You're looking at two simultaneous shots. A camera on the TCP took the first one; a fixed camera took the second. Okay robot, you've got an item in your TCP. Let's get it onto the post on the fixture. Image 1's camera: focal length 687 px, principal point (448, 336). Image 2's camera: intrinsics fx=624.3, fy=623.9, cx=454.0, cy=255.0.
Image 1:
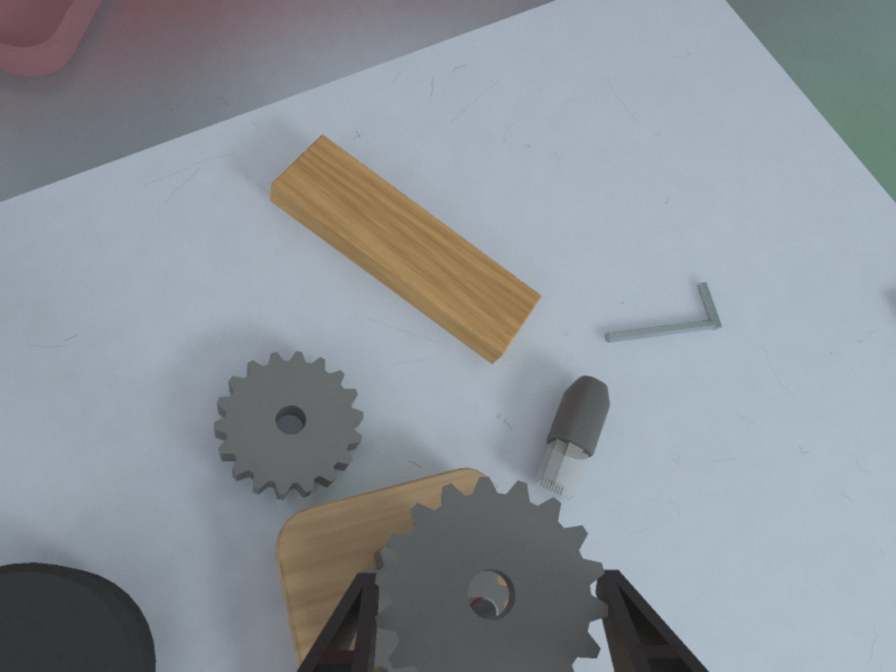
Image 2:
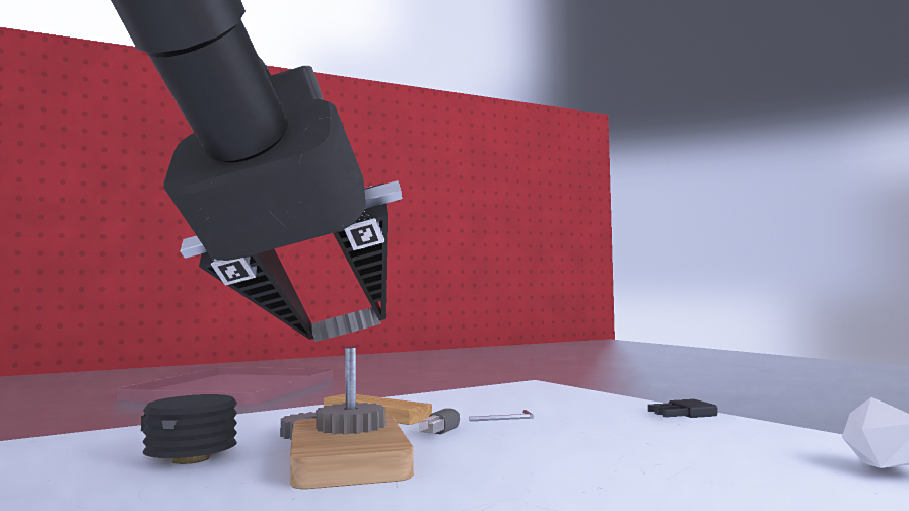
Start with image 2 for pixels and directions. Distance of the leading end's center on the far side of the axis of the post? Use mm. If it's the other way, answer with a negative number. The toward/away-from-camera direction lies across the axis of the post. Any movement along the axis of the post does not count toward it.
4.0
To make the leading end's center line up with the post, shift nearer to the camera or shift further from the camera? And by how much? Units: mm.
nearer, 4.0 mm
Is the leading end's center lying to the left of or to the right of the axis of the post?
left
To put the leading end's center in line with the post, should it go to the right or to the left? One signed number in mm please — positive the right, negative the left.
1.3
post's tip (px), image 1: (484, 613)
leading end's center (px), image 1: (486, 594)
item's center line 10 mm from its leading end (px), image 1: (491, 594)
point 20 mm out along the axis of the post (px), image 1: (519, 615)
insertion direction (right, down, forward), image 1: [-0.27, 0.35, 0.90]
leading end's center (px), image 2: (348, 332)
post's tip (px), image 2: (350, 346)
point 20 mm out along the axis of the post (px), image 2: (350, 314)
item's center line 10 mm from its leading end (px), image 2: (344, 317)
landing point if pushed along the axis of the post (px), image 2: (348, 346)
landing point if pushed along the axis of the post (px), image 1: (473, 594)
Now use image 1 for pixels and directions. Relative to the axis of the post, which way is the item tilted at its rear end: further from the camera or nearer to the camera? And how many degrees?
nearer, 14°
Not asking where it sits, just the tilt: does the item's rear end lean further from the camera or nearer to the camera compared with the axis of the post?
nearer
